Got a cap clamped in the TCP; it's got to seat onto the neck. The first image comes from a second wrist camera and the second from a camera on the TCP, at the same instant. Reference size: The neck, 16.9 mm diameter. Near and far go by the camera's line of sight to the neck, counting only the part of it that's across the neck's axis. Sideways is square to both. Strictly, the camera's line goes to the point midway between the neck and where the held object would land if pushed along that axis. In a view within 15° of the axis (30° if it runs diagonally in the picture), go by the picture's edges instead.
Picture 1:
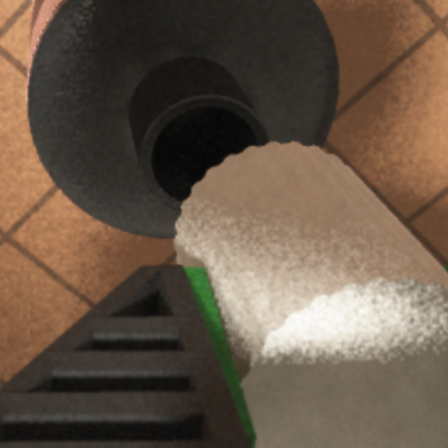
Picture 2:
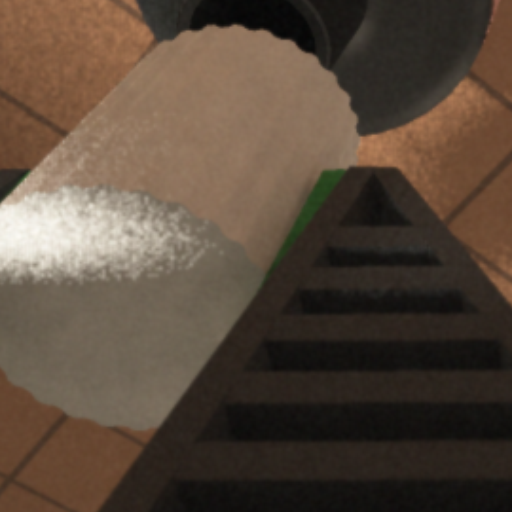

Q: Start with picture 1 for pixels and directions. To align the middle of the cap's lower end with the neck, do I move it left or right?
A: left
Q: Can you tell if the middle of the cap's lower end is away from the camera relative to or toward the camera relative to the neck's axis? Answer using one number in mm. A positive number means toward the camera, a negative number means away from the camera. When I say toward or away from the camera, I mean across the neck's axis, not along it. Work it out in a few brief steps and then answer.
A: Picture 1: leading end at (270, 231), neck at (204, 157)
Picture 2: leading end at (244, 130), neck at (253, 43)
Let g be the gap along the axis, d the offset away from picture 1's camera, and s the offset to the right in picture 1
s ≈ 3.4 mm
In picture 1 it looks 10.6 mm out along the axis: 0.43 g + 0.9 d - 0.03 s = 10.6
In picture 2 it looks 4.7 mm across the axis (right is positive): 0.95 d + 0.3 s = 4.7
Solving: g = 16.8 mm, d = 3.9 mm
Final answer: -3.9
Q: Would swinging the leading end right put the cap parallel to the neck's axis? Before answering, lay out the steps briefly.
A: Leading end at (270, 231)
20 mm back along its center line: (334, 334)
If it were straight, that would be at (321, 335)
The difference has a component of 12.4 px right
At about 11.26 px/mm, that's 12.4 / 11.26 = 1.1 mm
Its back end leans asin(1.1 / 20) = 3° that way, so its leading end points left
Final answer: yes
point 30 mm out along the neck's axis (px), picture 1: (255, 279)
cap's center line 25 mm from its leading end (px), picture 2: (140, 289)
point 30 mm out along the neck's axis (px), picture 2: (125, 186)
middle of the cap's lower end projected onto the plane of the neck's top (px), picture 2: (298, 58)
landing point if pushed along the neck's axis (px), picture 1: (240, 170)
